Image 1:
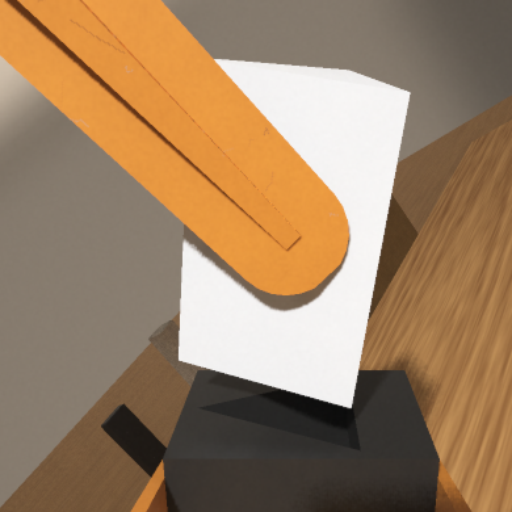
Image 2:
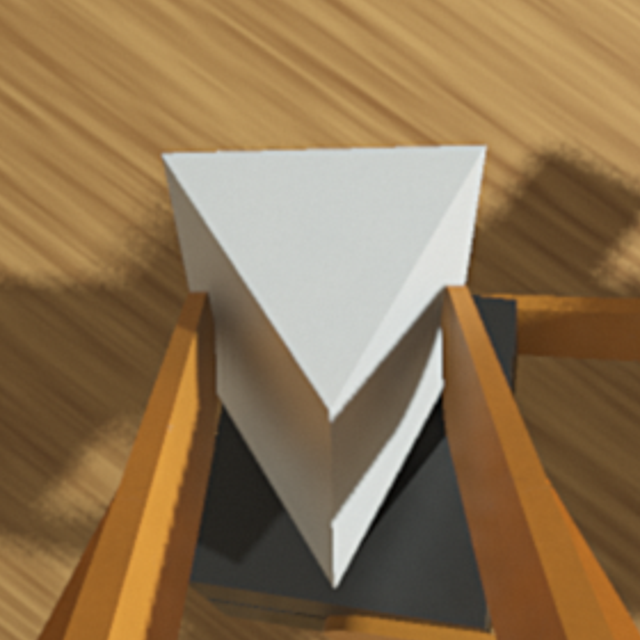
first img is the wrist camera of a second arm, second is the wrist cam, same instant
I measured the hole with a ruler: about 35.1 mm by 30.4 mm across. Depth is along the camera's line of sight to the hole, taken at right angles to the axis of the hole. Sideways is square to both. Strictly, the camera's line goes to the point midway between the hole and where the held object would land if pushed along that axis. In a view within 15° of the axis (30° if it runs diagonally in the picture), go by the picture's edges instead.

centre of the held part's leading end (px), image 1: (280, 362)
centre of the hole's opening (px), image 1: (301, 408)
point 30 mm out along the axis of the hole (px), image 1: (301, 253)
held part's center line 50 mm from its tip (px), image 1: (315, 79)
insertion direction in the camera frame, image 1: [0.00, 0.92, 0.38]
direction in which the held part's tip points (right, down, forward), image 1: [-0.12, 0.87, 0.47]
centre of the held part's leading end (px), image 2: (330, 440)
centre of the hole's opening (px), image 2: (357, 433)
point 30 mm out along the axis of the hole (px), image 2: (327, 355)
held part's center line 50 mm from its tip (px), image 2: (325, 233)
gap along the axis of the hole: 8.7 mm
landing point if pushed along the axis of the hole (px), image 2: (339, 459)
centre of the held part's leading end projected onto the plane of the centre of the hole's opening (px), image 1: (281, 404)

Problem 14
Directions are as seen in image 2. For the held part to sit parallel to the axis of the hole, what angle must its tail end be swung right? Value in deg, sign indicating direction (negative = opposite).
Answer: -9.0

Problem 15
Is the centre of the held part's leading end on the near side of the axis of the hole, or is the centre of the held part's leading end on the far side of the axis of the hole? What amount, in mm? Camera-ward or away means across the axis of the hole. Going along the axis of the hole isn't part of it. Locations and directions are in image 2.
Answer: near side, 2.4 mm

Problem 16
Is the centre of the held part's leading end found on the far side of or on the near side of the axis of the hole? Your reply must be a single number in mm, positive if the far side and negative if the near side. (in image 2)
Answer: -2.4

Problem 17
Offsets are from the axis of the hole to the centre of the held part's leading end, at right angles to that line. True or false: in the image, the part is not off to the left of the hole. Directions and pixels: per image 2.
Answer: False

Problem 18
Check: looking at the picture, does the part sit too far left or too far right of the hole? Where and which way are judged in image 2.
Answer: Too far left

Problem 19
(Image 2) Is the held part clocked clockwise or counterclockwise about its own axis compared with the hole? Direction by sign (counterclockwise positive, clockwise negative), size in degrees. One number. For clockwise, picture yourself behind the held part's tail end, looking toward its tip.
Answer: 11.5

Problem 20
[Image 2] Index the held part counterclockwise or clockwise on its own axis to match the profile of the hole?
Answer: clockwise

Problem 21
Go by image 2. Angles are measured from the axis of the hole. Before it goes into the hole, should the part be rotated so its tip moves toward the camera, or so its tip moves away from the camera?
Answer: It should be rotated so its tip moves away from the camera.

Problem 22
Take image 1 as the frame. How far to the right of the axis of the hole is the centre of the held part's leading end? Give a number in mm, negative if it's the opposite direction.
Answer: -3.9
